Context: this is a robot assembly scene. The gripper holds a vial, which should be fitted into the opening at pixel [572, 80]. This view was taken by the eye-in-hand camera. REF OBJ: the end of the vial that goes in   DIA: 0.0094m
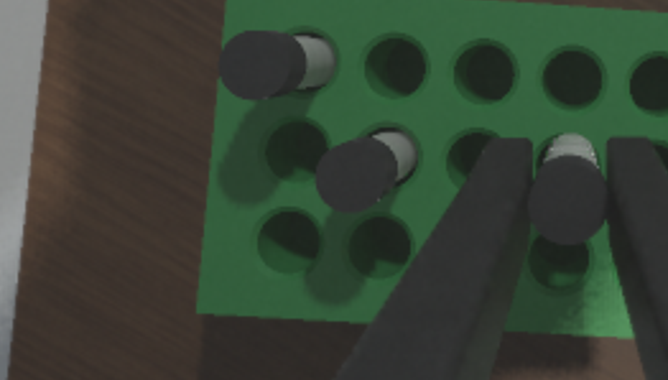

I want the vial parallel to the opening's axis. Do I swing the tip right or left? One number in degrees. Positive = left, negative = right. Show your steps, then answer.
Tip at (570, 157)
50 mm back along its center line: (568, 201)
If it were straight, that would be at (563, 195)
The difference has a component of 4.9 px right
At about 7.09 px/mm, that's 4.9 / 7.09 = 0.7 mm
Its back end leans asin(0.7 / 50) = 1° that way, so its tip points left
So: -1
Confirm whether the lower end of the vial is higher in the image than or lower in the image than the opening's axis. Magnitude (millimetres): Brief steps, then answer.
Tip at (570, 157), opening at (572, 80)
Gap along the axis ≈ 1.1 mm
Pushed straight in, it lands at (570, 157)
Its miss has a component of 76.4 px down in the image
Scale that way ≈ 5.28 px/mm
Offset = 76.4 / 5.28 = 14.5 mm
So: Lower, 14.5 mm
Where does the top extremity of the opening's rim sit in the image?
(572, 50)
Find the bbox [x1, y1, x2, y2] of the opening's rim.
[541, 50, 602, 111]
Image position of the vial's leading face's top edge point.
(570, 135)
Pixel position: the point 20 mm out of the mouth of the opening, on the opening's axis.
(569, 84)
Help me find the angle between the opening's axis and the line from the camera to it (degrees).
2°
